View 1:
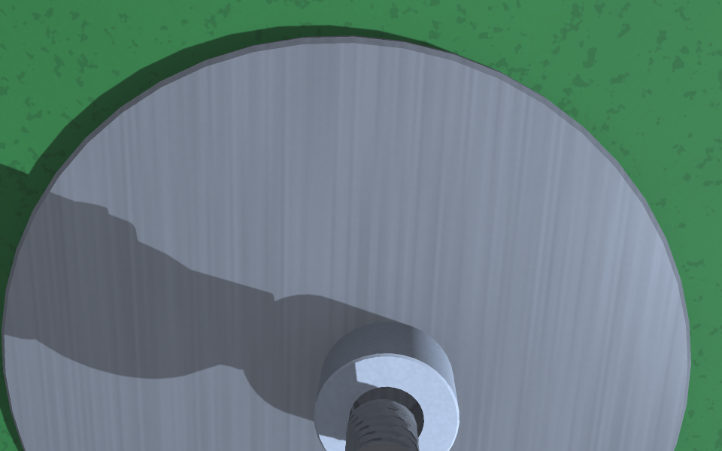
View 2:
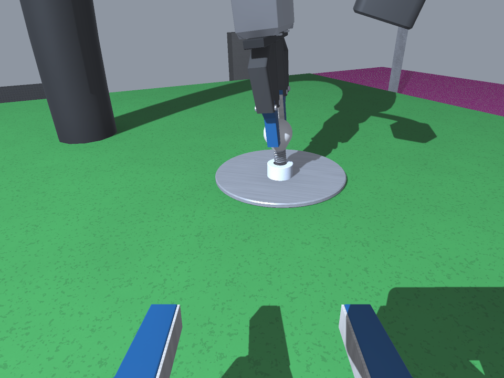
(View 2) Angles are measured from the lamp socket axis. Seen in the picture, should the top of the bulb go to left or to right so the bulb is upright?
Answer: right
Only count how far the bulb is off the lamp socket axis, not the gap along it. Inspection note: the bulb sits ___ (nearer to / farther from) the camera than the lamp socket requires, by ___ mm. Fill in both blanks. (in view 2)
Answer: Farther from, 0.8 mm
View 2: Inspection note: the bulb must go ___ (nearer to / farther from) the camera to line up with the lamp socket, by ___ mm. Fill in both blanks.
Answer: Nearer to, 0.8 mm
